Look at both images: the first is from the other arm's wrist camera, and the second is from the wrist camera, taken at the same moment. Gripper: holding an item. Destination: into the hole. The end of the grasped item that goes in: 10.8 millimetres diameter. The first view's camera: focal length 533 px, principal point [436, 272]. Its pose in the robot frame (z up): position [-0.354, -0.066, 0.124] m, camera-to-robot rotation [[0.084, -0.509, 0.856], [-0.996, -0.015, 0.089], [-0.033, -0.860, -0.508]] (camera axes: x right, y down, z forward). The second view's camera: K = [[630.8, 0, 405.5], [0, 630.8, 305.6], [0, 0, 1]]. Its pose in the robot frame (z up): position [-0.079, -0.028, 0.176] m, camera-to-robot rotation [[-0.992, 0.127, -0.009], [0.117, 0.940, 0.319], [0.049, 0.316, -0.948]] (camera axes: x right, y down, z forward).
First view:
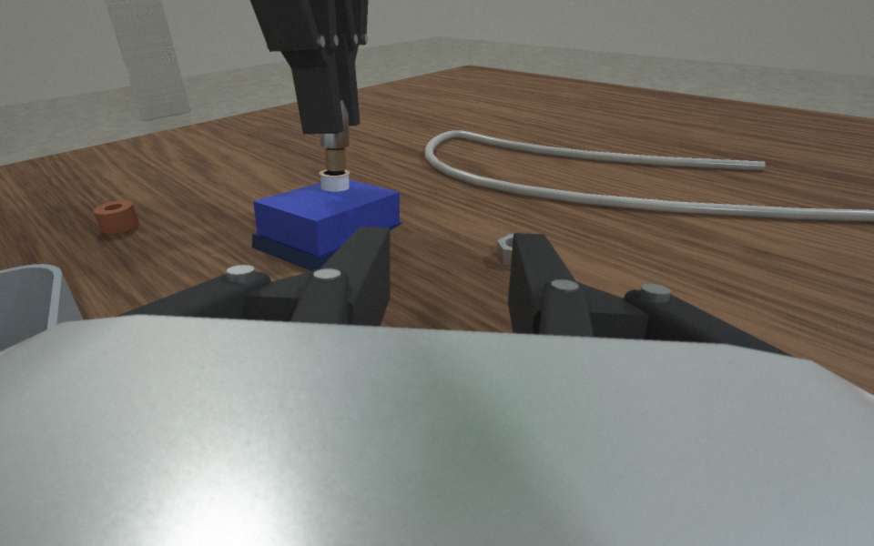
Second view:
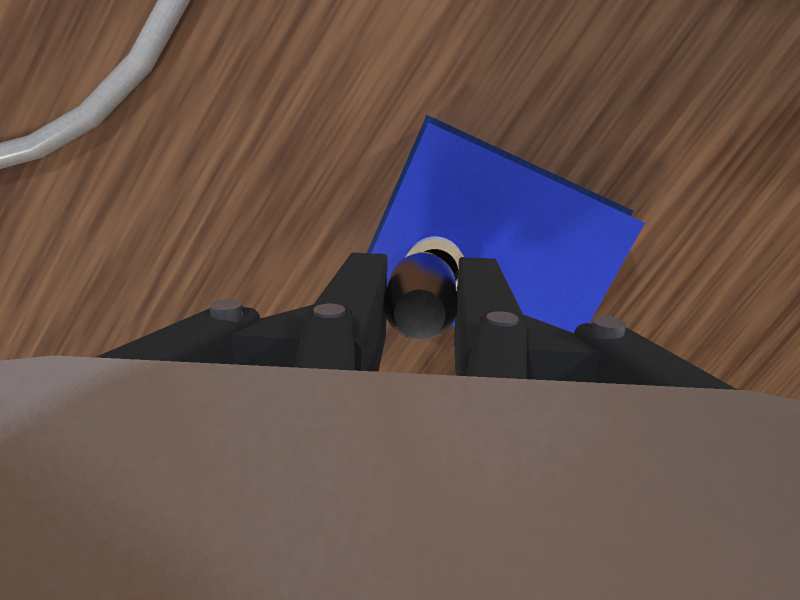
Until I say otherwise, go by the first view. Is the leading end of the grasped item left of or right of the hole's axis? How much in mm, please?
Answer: right, 1.0 mm
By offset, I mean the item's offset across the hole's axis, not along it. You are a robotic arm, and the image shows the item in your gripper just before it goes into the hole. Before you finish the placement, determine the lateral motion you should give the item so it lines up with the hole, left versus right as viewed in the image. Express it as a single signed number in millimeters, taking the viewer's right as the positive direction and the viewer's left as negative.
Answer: -1.0 mm
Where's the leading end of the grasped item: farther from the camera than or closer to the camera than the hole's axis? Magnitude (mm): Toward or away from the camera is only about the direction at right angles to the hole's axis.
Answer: farther, 2.5 mm
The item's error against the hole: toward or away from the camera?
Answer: Away
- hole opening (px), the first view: [334, 172]
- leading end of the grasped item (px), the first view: [336, 171]
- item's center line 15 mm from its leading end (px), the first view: [334, 143]
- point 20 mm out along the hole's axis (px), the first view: [332, 134]
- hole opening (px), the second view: [434, 272]
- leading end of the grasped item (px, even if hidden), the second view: [423, 272]
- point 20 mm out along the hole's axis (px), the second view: [433, 292]
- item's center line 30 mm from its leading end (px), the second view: [420, 304]
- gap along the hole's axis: 0.2 mm
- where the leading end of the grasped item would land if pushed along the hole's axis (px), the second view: [423, 272]
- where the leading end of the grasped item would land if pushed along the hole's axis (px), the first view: [336, 171]
